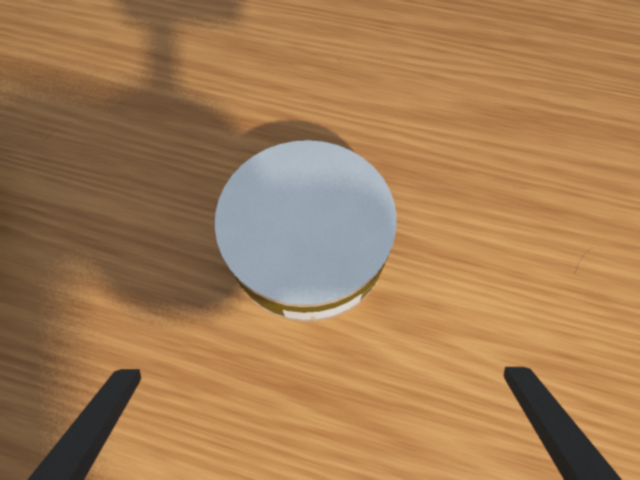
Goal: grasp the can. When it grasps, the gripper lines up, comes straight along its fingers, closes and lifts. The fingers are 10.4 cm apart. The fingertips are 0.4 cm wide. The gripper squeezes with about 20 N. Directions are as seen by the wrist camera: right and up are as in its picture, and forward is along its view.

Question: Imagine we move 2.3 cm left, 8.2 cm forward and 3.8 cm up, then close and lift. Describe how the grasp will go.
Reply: A finger hits the can on the way in.
